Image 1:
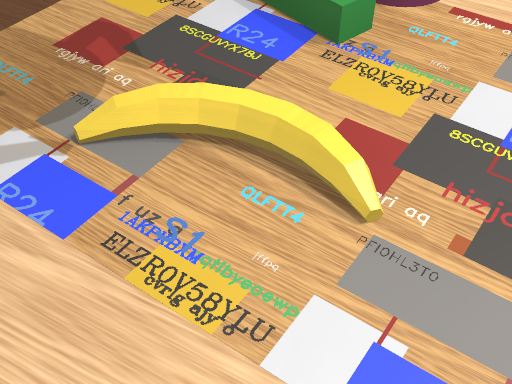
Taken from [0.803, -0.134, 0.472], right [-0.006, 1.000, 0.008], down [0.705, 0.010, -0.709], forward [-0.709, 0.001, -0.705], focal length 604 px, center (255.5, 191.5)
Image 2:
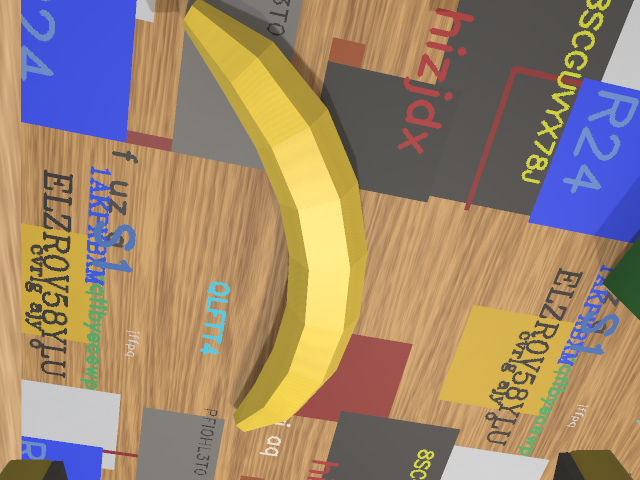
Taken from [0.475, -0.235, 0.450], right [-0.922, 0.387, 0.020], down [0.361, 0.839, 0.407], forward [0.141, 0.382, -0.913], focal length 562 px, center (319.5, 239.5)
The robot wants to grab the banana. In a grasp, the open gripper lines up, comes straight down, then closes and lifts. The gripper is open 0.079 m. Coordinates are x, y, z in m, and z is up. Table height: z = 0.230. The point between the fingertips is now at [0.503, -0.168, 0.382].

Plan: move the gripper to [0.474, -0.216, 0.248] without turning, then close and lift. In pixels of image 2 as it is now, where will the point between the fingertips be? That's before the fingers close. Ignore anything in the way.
[331, 43]

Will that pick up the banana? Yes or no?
No

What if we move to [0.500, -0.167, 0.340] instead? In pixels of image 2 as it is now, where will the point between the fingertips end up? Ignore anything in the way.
[322, 330]

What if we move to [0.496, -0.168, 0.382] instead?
[353, 461]
